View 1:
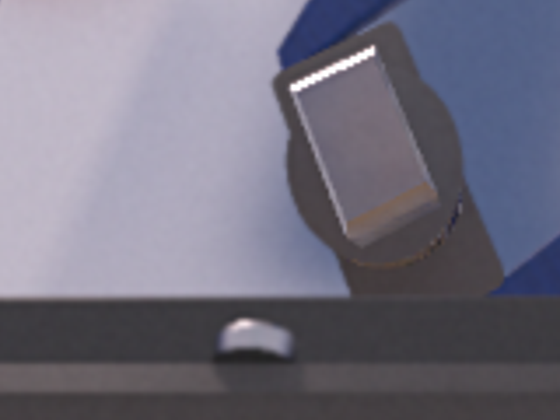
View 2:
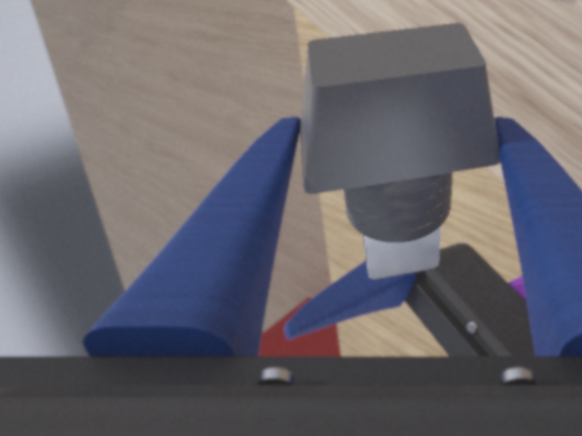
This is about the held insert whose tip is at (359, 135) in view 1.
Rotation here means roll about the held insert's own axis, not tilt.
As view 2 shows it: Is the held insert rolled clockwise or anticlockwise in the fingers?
anticlockwise

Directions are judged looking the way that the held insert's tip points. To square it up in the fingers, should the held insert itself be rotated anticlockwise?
no

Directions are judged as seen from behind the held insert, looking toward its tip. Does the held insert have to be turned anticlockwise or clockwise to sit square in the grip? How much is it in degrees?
clockwise, 11°
